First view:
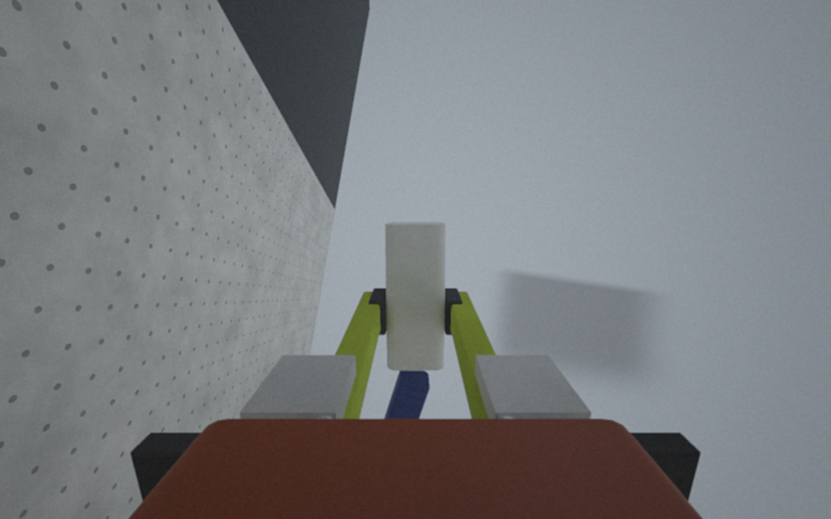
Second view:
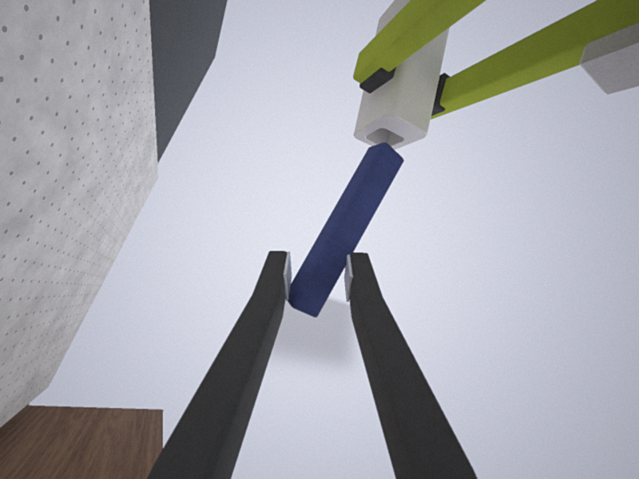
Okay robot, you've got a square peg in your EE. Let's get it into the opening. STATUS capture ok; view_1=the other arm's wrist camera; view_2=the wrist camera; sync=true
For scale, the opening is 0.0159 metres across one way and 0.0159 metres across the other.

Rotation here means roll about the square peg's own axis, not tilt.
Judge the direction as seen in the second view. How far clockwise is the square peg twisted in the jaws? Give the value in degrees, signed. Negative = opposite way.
+27
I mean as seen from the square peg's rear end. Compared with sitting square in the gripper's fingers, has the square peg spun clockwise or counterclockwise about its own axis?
clockwise
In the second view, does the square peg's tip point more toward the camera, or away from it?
away
